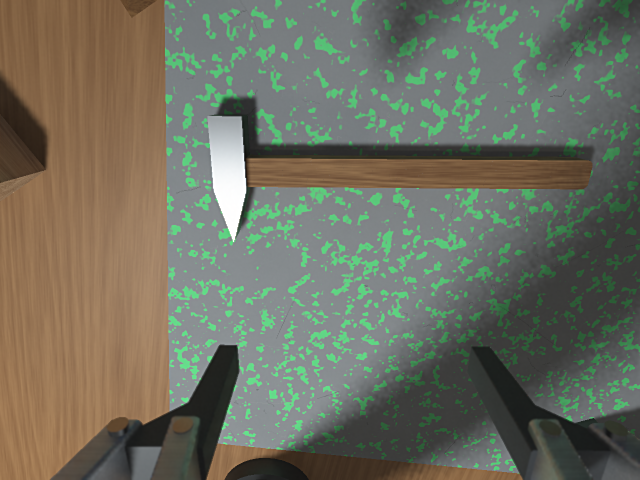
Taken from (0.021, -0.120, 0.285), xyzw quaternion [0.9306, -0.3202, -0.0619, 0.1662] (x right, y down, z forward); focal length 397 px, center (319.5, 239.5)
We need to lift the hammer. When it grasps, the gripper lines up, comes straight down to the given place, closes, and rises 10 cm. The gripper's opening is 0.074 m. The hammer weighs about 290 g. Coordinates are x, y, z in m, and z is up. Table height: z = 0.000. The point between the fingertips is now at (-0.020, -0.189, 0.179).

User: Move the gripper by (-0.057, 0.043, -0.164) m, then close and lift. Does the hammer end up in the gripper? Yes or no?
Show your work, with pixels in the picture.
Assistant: Open fingertips: (185, 215) and (288, 215)
Their height above the table: 0.015 m
Way in: clear.
The fingers overlap it by 0.007 m from their tips.
Width at the pads: 0.012 m
Once gripped, the pads press on it about 15° from head-on.
Weight: about 290 g
Center of mass: (260, 167), 0.038 m horizontally from the middle of where it's gripped
The pads can hold that.
Answer: Yes

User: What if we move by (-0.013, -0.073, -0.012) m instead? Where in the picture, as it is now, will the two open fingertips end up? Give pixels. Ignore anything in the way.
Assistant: (340, 475) and (523, 477)

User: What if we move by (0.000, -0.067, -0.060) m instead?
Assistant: (351, 371) and (496, 372)

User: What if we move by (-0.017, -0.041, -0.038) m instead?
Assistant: (289, 385) and (454, 386)

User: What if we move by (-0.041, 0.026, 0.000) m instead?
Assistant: (92, 370) and (318, 372)
